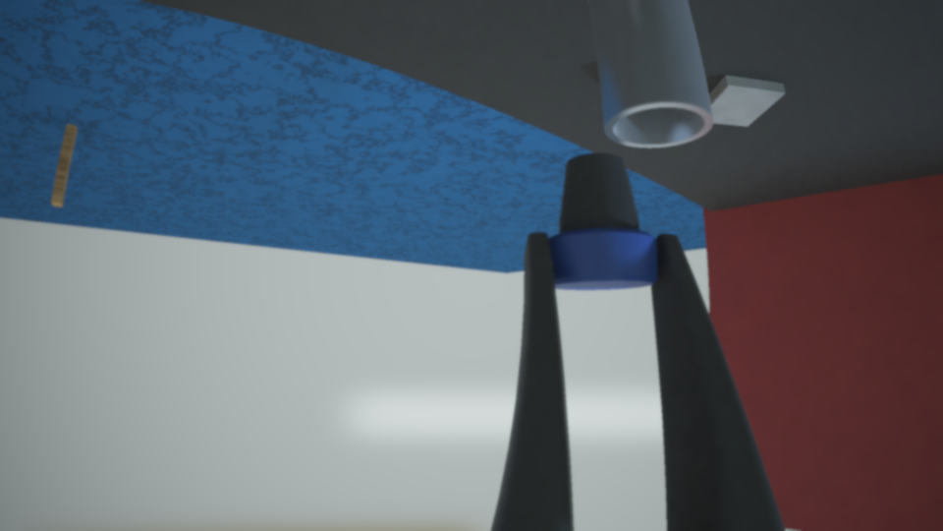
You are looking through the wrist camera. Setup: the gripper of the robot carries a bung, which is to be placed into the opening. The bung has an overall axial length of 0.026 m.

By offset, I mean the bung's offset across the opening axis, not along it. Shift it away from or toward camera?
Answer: Toward

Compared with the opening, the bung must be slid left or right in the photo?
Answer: Right

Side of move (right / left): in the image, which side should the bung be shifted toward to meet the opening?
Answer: Right
